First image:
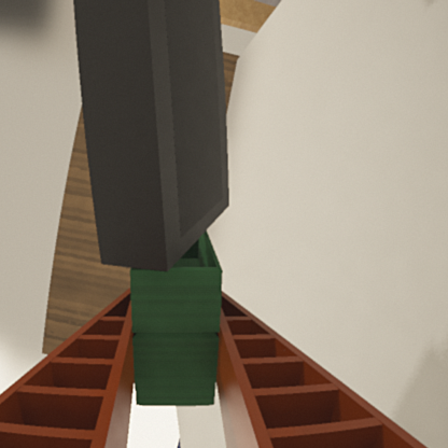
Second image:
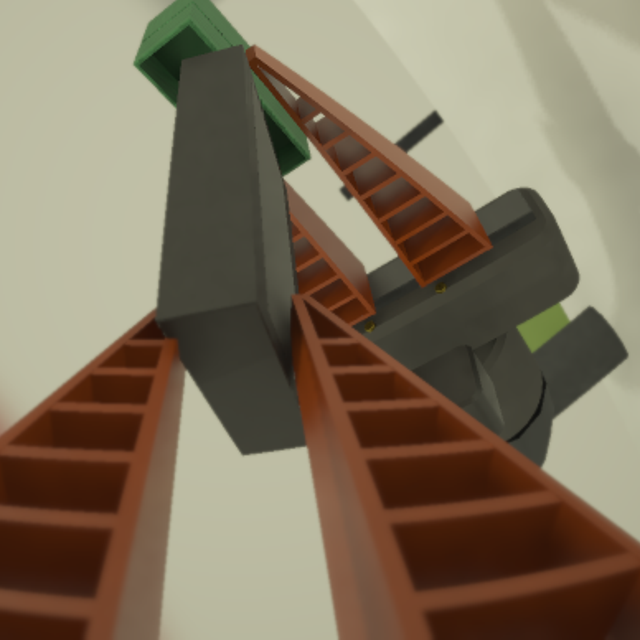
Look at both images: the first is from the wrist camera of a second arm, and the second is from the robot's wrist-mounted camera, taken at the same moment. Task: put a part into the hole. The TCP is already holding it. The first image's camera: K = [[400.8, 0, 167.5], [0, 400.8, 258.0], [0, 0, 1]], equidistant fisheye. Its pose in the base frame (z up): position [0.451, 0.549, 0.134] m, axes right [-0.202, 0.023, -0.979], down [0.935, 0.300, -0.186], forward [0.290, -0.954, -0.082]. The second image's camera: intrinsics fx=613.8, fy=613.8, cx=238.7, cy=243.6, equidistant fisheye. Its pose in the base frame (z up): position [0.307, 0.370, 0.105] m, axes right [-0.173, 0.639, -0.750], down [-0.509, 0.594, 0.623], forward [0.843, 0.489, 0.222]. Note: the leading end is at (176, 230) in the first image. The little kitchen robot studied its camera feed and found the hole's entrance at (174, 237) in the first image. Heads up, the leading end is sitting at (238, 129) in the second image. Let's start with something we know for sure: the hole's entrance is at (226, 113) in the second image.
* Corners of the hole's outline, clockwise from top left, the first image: (147, 218), (199, 218), (216, 267), (135, 267)
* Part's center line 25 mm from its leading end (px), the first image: (170, 143)
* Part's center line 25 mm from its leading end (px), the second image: (240, 182)
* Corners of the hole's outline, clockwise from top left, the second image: (138, 65), (189, 24), (306, 158), (257, 190)
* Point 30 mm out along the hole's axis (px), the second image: (225, 164)
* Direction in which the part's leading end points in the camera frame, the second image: [-0.02, -0.71, 0.70]
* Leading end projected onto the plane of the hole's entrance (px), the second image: (238, 124)
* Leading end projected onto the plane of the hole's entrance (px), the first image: (176, 241)

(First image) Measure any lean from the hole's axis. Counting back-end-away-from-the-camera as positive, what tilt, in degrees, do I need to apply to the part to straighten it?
5 degrees

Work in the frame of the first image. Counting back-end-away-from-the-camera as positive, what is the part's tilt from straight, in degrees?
-5 degrees

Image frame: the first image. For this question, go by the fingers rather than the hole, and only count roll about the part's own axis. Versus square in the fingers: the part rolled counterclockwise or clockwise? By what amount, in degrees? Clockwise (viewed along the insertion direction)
16 degrees counterclockwise

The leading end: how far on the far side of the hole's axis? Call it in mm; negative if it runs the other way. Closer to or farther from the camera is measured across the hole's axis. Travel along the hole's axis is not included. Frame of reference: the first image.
-5.3

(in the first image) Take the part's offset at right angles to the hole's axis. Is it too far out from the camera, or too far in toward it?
Too far in toward the camera, 5.3 mm.

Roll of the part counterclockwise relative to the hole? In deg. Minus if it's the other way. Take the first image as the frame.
-23

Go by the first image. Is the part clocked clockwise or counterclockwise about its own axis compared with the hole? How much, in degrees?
23 degrees clockwise

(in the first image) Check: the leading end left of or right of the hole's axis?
Right

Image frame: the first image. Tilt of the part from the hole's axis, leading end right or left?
Right

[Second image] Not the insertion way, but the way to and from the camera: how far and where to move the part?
3.9 mm closer to the camera

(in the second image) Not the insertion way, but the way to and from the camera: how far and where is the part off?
3.9 mm too far from the camera
